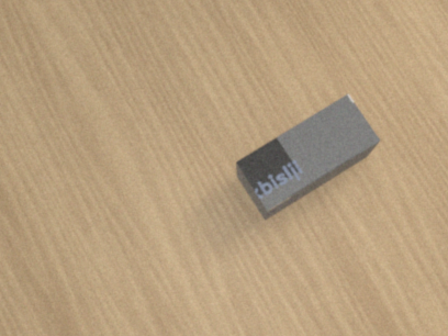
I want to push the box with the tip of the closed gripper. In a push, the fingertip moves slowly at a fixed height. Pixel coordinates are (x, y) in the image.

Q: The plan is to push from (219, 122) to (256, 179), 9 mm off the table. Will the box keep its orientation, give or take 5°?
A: No
